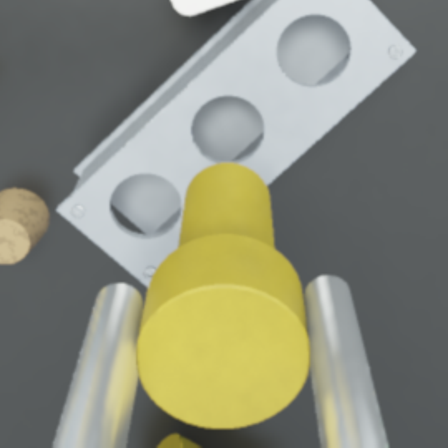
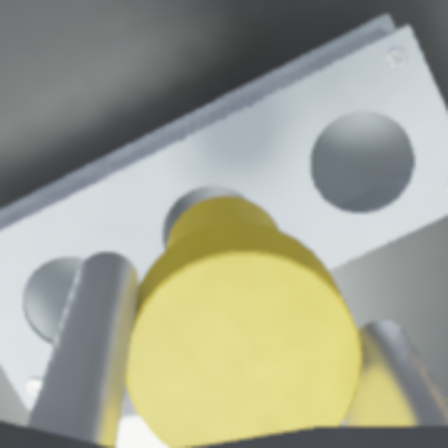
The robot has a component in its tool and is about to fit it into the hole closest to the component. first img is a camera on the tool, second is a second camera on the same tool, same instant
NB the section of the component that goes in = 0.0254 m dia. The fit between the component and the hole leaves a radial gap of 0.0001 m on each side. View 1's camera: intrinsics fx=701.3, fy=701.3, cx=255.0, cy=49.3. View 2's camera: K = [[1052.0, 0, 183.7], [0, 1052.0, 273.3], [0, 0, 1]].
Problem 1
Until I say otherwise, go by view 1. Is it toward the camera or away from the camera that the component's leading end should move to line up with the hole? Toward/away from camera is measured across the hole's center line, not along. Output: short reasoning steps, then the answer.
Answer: View 1: leading end at (227, 198), hole at (227, 130)
View 2: leading end at (225, 251), hole at (212, 235)
Let g be the gap along the axis, d the offset away from view 1's camera, and s the offset to the right in view 1
s ≈ -1.3 mm
In view 1 it looks 20.3 mm out along the axis: 0.37 g + 0.93 d + 0.01 s = 20.3
In view 2 it looks 3.4 mm out along the axis: 0.28 g - 0.94 d - 0.2 s = 3.4
Solving: g = 36.2 mm, d = 7.4 mm
=> Toward
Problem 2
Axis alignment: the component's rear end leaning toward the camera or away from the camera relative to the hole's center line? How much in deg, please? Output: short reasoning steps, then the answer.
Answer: If it were straight, the component would be seen about 27° from end-on
It's seen about 29° from end-on
Its rear end leans 29 - 27 = 2° away from the camera, so its leading end points toward the camera
=> Away, 2 degrees
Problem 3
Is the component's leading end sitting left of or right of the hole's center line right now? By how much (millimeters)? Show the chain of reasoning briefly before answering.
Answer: Leading end at (227, 198), hole at (227, 130)
Gap along the axis ≈ 36.3 mm
Pushed straight in, it lands at (225, 150)
Its miss has a component of 3.8 px left
Scale that way ≈ 2.87 px/mm
Offset = 3.8 / 2.87 = 1.3 mm
=> Left, 1.3 mm
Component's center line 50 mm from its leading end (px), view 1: (224, 306)
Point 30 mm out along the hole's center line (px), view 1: (230, 166)
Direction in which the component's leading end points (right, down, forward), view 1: [-0.03, -0.30, 0.95]
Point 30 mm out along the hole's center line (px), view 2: (211, 272)
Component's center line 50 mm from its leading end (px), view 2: (237, 328)
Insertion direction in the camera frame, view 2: [0.04, -0.31, 0.95]
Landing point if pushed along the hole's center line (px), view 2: (225, 209)
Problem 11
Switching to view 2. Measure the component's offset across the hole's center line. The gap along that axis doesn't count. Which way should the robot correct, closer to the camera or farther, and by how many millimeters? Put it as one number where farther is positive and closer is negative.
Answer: +6.9 mm
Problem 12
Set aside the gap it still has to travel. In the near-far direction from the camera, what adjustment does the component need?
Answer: Move it farther from the camera.
